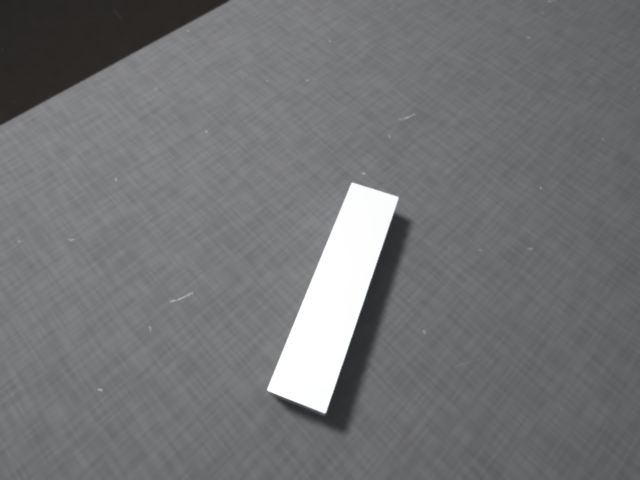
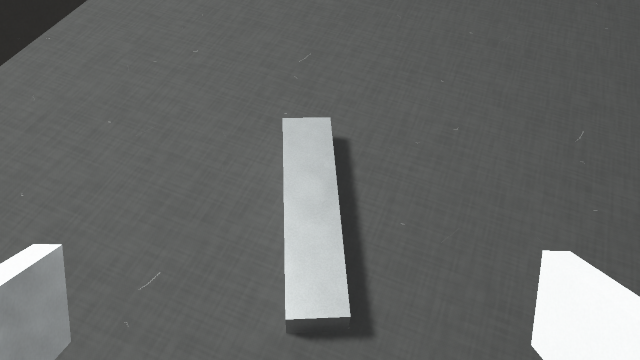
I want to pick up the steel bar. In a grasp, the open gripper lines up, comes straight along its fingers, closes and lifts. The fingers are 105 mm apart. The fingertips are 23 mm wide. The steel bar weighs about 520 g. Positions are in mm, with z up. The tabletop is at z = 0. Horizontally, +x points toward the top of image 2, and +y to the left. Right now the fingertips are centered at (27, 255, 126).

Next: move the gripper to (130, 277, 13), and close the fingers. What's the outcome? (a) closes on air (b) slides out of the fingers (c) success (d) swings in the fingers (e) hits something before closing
c

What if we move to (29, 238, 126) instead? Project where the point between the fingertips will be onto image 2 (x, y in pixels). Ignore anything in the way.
(378, 290)

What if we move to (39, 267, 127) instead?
(251, 248)
